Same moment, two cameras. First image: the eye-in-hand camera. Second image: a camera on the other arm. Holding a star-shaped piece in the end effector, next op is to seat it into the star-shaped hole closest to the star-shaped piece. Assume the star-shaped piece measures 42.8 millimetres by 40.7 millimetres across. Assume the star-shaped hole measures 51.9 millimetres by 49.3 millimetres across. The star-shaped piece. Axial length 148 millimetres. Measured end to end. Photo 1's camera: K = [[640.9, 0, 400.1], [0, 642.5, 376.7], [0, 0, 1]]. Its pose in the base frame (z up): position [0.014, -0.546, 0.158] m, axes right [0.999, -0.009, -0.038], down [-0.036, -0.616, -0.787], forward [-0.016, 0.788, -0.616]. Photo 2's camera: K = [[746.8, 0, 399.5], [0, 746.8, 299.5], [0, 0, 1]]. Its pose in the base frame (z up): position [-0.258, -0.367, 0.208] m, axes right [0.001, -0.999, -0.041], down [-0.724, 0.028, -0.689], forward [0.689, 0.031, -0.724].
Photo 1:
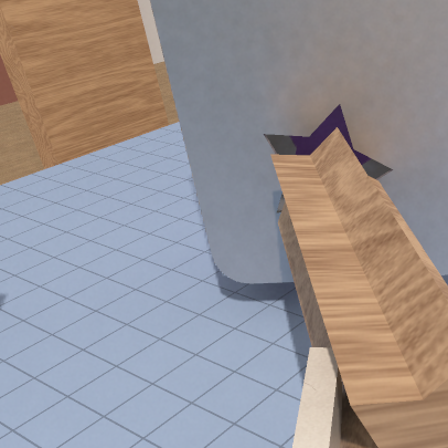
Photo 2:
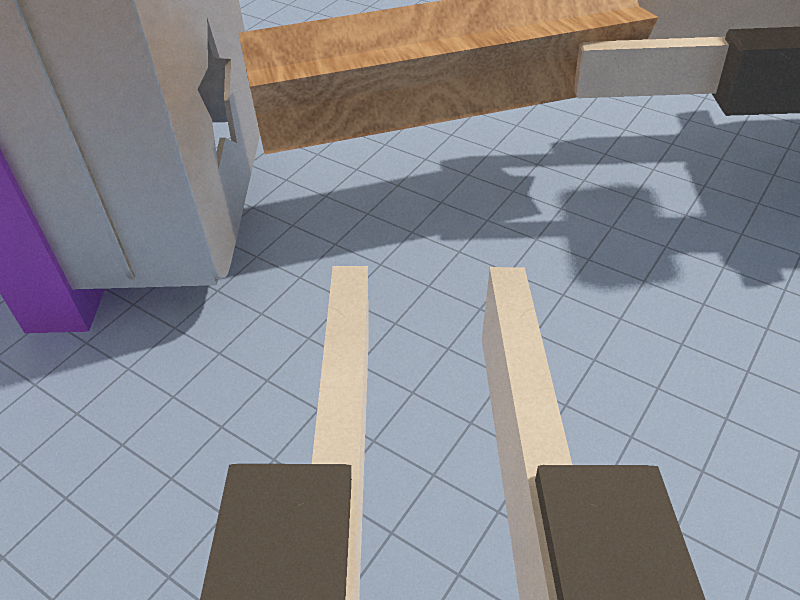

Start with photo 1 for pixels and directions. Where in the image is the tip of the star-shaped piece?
[321, 185]
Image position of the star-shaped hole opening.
[325, 172]
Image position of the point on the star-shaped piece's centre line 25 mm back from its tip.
[333, 210]
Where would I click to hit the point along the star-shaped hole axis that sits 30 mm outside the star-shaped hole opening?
[318, 203]
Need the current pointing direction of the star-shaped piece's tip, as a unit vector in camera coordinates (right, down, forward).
[-0.26, -0.59, 0.77]
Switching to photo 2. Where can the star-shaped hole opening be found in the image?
[219, 96]
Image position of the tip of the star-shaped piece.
[252, 97]
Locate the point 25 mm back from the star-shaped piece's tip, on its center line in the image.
[319, 85]
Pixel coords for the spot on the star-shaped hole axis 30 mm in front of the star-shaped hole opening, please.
[301, 93]
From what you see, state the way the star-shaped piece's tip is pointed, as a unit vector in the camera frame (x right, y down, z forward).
[-0.97, 0.21, -0.14]
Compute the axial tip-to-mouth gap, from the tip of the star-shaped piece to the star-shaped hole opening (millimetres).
11.9
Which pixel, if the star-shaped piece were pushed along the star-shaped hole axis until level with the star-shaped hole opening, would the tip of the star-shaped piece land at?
[219, 98]
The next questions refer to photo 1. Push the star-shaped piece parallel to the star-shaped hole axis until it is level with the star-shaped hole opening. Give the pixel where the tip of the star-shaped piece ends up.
[324, 174]
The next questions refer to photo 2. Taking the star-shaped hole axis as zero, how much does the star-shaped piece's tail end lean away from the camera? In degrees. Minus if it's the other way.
12
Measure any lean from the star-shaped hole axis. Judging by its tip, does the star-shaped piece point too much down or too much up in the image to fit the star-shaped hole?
down
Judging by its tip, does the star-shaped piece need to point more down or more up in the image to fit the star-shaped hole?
up
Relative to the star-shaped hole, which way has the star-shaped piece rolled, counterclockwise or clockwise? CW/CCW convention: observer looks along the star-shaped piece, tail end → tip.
Clockwise
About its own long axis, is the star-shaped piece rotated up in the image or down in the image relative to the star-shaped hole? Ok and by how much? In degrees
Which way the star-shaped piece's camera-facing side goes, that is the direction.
3° up
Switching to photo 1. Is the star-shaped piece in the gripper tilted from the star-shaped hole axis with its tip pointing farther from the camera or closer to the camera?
Farther
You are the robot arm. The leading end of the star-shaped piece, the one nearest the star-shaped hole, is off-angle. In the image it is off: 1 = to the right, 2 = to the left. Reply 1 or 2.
2
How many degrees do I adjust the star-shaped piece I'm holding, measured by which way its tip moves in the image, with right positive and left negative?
14°
